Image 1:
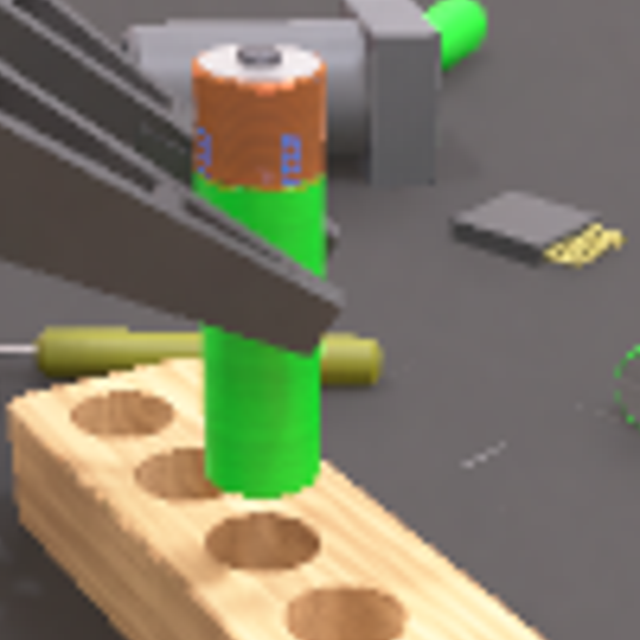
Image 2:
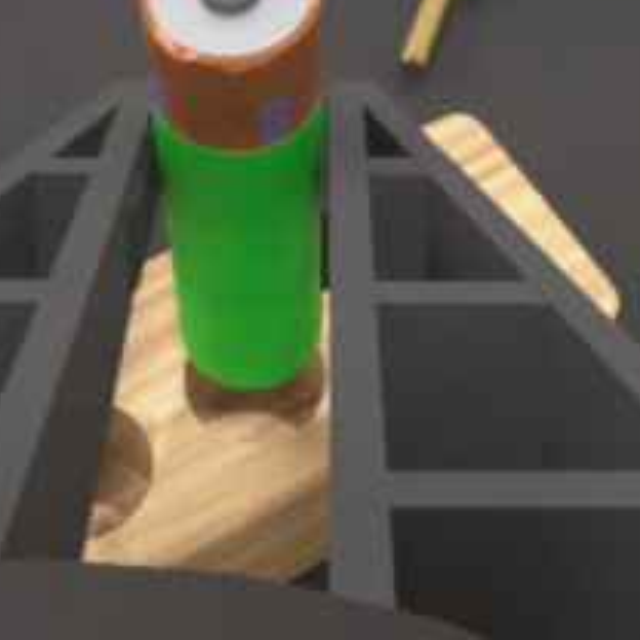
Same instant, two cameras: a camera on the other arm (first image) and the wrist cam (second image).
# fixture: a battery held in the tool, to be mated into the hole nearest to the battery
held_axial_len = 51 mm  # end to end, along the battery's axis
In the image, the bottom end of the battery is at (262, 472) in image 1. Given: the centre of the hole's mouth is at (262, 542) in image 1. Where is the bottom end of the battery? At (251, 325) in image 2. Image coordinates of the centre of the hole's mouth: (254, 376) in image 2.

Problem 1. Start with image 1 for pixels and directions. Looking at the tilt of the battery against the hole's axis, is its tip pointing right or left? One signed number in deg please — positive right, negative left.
0

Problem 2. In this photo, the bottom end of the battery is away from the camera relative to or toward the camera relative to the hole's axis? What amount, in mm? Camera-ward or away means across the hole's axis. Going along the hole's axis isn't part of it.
0 mm

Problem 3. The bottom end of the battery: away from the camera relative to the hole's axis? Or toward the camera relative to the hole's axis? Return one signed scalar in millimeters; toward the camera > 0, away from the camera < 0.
0
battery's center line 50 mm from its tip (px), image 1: (259, 61)
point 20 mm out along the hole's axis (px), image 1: (261, 400)
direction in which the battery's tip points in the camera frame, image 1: [-0.04, 0.80, 0.60]
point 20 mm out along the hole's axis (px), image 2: (248, 271)
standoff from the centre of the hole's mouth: 10 mm
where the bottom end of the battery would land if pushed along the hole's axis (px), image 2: (254, 376)
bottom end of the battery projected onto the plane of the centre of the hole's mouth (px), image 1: (262, 542)
